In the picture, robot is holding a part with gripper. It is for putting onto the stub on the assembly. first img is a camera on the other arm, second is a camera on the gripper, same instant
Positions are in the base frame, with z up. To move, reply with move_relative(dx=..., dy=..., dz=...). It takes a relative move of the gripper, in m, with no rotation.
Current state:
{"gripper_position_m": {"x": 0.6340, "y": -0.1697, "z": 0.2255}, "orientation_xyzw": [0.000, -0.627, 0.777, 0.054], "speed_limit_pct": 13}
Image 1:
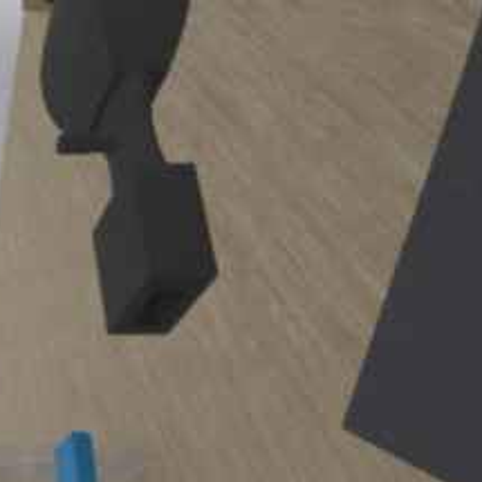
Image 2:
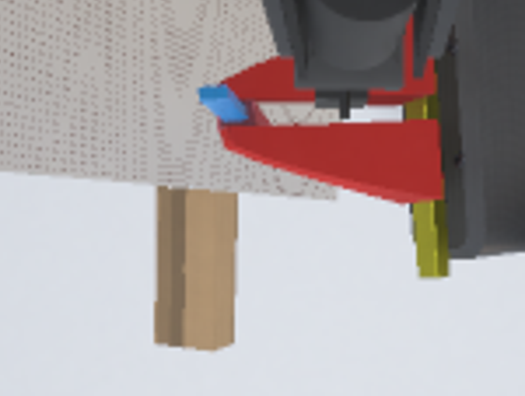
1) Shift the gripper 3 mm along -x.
move_relative(dx=-0.0030, dy=0.0000, dz=0.0000)
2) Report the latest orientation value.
[0.000, -0.627, 0.777, 0.054]
